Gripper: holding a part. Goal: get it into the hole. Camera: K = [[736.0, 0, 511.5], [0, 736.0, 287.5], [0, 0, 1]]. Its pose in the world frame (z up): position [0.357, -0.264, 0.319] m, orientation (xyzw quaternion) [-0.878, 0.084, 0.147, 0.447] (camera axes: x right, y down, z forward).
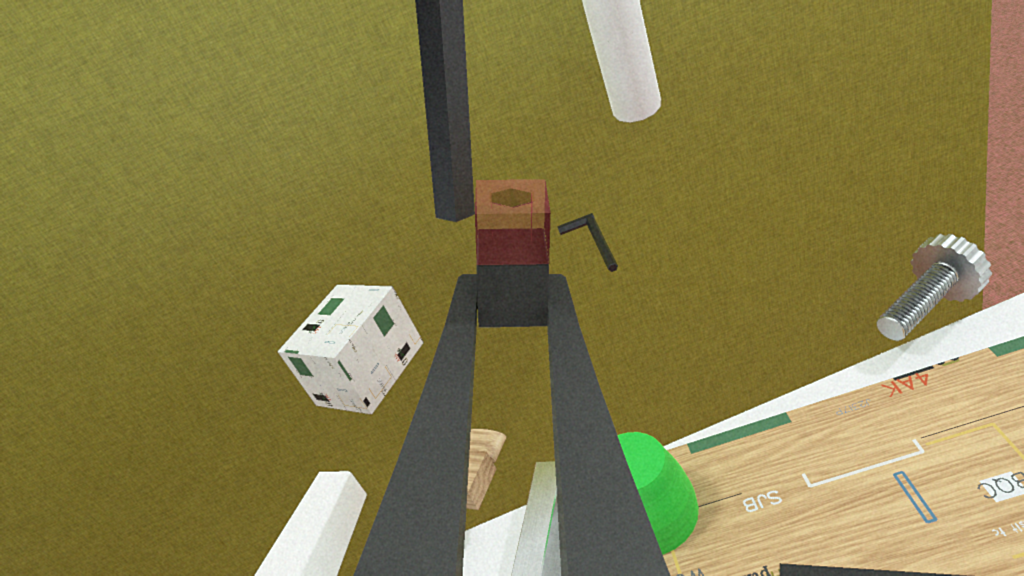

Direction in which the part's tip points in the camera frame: [0.02, 0.79, 0.61]
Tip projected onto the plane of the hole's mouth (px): (454, 214)
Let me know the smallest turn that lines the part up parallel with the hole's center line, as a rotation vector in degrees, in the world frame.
[-5, 1, 2]
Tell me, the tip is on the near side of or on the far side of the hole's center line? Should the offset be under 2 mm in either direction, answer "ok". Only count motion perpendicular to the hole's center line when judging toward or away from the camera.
Near side
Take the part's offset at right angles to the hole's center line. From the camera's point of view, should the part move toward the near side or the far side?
Toward the far side.
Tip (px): (454, 212)
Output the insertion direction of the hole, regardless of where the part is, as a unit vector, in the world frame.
[-0.33, -0.07, -0.94]
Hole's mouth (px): (511, 195)
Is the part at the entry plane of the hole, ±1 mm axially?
Yes
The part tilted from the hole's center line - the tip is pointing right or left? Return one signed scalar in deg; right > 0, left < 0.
1.1
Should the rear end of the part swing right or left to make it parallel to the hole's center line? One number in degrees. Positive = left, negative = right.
-1.1
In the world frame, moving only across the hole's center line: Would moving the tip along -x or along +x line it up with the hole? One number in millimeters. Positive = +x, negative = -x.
9.5
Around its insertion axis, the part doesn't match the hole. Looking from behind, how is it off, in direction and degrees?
Counter-clockwise by 5.8°
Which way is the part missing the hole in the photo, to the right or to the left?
It's missing it to the left.
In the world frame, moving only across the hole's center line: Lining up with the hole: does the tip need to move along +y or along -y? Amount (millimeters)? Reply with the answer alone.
+y, 7.7 mm
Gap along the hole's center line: 0.5 mm
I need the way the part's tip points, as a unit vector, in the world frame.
[-0.32, 0.03, -0.95]
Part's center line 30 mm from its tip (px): (442, 45)
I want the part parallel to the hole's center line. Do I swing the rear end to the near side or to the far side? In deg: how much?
Far side, 5.5°
